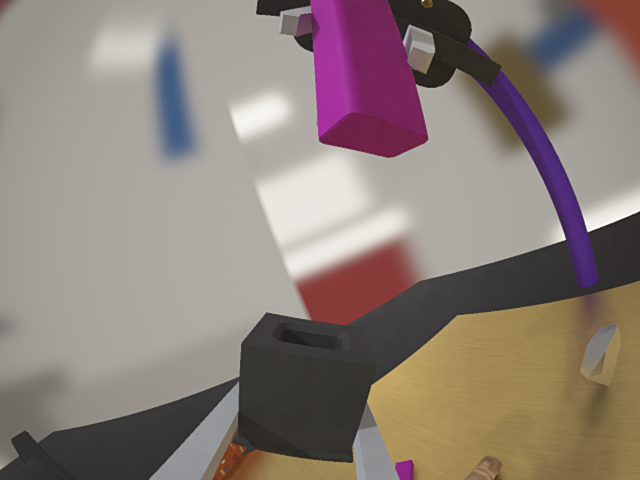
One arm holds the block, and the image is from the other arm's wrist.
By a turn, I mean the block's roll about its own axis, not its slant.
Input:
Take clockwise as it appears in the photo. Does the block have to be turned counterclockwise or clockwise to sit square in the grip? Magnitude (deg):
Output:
counterclockwise, 27.7°

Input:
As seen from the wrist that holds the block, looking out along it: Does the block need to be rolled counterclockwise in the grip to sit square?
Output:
no
